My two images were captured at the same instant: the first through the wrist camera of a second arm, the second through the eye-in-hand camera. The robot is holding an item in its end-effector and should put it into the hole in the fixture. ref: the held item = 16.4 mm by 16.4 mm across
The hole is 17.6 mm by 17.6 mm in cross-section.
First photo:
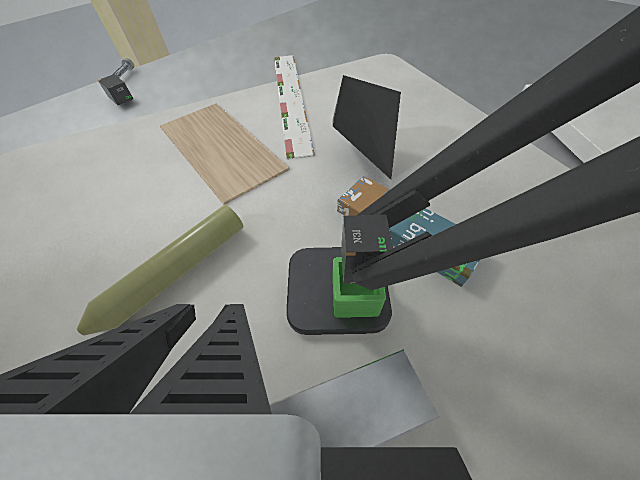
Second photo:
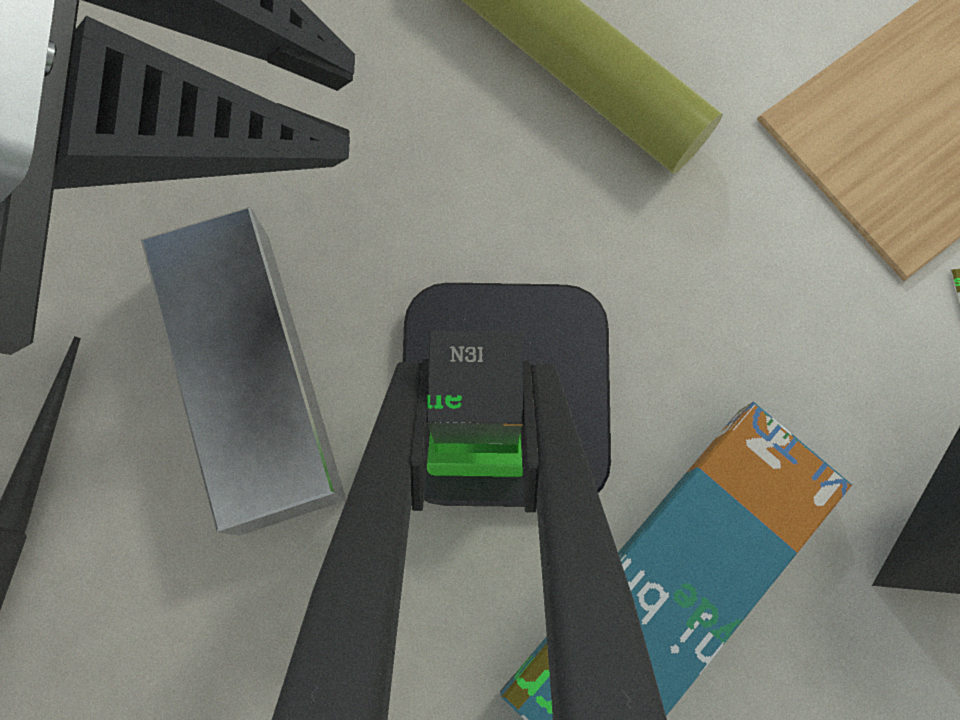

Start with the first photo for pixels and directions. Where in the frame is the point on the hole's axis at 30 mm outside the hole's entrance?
[364, 240]

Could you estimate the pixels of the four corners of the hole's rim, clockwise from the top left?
[338, 261], [374, 260], [379, 294], [340, 295]

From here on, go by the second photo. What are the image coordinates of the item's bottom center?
[476, 403]

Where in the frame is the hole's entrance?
[477, 411]

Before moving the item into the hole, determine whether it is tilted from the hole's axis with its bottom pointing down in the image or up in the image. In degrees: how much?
0°

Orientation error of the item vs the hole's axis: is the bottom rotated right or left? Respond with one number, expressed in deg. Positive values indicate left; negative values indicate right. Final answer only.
-1

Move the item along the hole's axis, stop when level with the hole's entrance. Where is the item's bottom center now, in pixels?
[476, 412]

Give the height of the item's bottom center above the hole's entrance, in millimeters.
11 mm

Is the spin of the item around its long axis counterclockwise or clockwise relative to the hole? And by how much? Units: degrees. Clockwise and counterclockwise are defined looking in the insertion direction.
0°

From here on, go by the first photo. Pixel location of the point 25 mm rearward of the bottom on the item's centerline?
[367, 232]

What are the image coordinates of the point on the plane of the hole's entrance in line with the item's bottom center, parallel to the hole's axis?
[359, 278]

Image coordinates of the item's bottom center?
[361, 266]

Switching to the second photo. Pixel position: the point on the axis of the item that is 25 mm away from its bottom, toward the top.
[475, 376]

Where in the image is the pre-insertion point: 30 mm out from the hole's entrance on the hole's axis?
[478, 381]

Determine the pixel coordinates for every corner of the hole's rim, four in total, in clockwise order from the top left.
[437, 370], [519, 371], [518, 453], [434, 452]

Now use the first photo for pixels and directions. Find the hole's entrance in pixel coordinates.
[358, 277]

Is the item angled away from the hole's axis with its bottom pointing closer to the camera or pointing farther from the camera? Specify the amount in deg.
Farther, 1°
